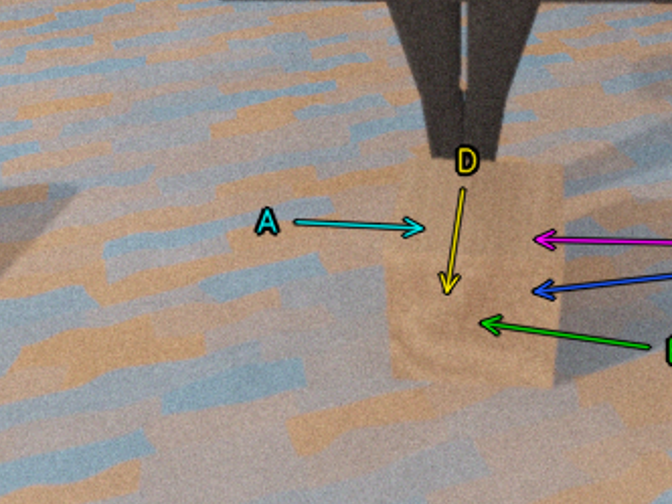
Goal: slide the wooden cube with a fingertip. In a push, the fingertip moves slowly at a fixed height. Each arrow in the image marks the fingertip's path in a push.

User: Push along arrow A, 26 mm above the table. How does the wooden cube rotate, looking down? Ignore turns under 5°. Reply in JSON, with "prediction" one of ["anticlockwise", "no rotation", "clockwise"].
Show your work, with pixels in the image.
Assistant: The push goes from (296, 222) to (421, 228).
In the image, it goes mostly right.
The center of mass is at (478, 271). Projected to the push's height, it's at (478, 235).
The push's line passes through the center of mass.
Pushing right, through the center of mass, slides it with almost no turn.
Answer: {"prediction": "no rotation"}
